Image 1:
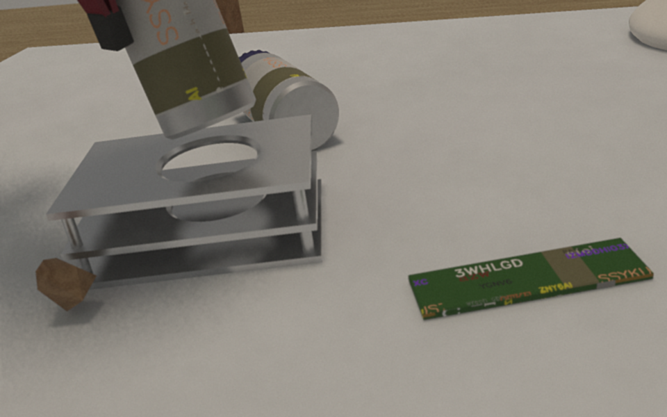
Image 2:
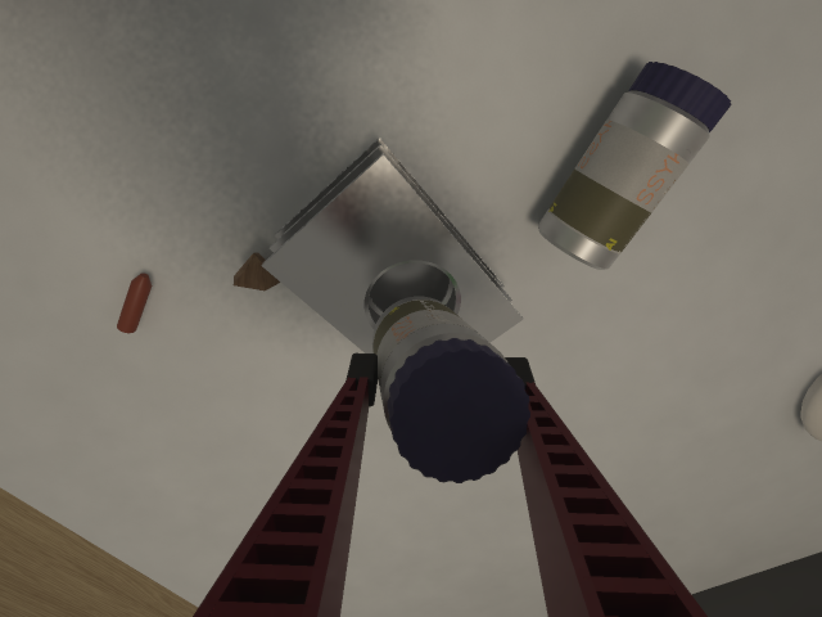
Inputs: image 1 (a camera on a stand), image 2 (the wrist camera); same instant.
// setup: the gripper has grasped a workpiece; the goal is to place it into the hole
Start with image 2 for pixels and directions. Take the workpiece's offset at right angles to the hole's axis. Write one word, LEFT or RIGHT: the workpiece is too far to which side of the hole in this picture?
LEFT
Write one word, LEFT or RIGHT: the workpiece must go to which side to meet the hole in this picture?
RIGHT
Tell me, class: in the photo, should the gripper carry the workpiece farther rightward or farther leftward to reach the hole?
It should carry it farther rightward.
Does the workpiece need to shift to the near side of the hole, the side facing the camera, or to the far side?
near
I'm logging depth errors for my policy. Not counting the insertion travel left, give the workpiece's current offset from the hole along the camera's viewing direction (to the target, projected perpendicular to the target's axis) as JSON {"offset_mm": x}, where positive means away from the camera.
{"offset_mm": 8.3}
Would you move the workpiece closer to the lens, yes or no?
Yes
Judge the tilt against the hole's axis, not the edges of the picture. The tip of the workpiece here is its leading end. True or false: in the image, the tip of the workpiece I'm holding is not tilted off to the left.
False
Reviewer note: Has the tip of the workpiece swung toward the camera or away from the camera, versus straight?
The tip has swung 20° away from the camera.
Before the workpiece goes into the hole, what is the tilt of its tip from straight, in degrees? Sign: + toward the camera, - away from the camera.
-20°
